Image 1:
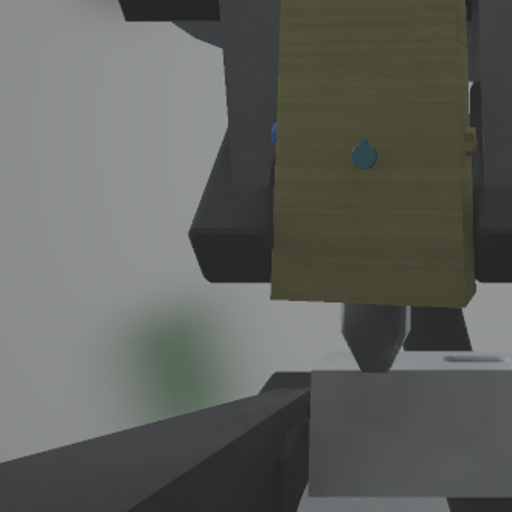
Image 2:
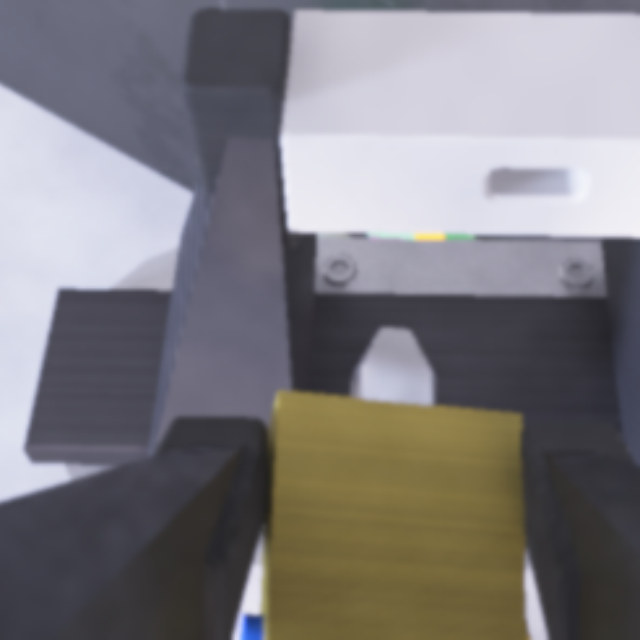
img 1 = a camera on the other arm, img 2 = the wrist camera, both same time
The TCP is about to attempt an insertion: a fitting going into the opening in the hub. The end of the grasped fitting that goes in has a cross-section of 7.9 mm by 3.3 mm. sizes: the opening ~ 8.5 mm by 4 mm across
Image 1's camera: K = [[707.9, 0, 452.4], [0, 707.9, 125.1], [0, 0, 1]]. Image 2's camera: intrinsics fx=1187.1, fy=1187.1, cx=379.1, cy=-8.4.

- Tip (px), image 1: (375, 370)
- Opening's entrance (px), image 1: (476, 358)
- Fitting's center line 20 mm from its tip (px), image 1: (375, 197)
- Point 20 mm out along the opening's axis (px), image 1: (475, 217)
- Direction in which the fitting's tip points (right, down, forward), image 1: [0.00, 1.00, -0.01]
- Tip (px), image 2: (394, 331)
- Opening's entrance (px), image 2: (535, 185)
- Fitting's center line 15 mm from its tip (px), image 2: (392, 489)
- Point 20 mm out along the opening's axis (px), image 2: (556, 392)
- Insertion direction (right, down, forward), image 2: [0.02, -0.66, 0.75]
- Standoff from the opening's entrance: 2 mm
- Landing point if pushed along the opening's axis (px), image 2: (395, 311)
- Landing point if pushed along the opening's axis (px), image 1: (375, 391)

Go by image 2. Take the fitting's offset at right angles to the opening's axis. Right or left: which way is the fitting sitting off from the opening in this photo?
left

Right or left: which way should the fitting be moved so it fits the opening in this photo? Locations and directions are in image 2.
right

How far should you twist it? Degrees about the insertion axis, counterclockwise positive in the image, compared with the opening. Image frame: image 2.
+10.6

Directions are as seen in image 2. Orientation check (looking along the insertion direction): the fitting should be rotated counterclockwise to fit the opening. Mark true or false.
True

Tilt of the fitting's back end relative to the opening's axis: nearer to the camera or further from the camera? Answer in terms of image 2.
Further

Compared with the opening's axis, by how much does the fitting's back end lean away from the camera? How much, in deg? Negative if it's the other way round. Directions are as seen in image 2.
7.1

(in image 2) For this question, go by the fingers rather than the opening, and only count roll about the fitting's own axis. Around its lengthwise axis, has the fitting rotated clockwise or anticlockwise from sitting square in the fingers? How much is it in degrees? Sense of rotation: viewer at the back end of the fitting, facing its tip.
10.6° clockwise

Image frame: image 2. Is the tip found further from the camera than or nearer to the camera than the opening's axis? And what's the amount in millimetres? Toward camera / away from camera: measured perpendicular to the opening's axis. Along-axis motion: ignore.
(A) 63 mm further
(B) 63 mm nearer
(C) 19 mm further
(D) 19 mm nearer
C

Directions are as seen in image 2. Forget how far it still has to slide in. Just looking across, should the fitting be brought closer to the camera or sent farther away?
closer

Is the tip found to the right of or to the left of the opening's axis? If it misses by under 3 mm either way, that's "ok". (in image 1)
Left

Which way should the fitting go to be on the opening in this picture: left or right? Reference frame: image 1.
right
